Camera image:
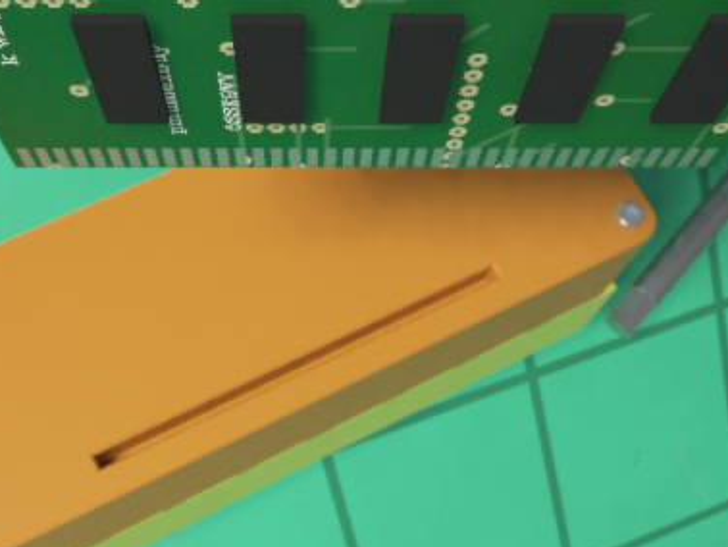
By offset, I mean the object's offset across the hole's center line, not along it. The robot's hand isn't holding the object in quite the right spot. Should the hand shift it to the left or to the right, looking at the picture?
It should shift it to the left.

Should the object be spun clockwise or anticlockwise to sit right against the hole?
anticlockwise

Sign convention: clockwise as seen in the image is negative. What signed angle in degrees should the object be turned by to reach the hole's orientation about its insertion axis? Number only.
28

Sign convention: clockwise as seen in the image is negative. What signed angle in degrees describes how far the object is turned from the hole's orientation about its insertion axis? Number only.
-28

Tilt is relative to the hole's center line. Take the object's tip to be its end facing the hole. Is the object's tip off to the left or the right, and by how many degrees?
The right, 3°

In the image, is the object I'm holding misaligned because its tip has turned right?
Yes

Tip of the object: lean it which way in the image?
Left

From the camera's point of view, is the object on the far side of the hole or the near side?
The far side

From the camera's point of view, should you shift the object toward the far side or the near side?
The near side

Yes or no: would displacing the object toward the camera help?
Yes

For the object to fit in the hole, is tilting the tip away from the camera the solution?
No
